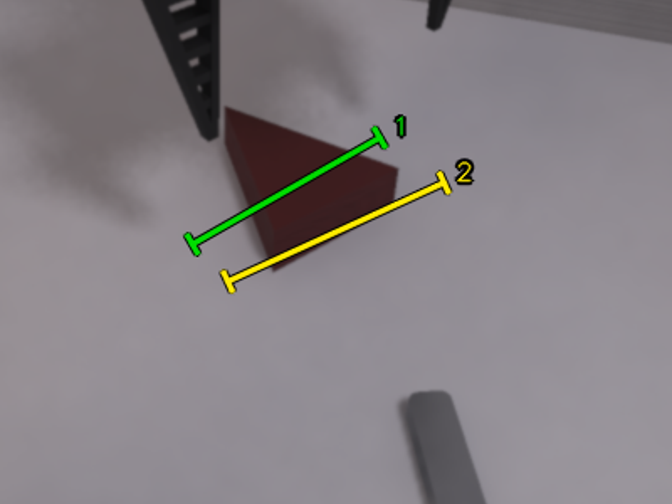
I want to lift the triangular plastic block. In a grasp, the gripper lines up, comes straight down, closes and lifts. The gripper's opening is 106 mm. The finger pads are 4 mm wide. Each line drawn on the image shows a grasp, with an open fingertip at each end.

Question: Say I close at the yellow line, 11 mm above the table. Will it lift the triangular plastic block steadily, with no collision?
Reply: No.
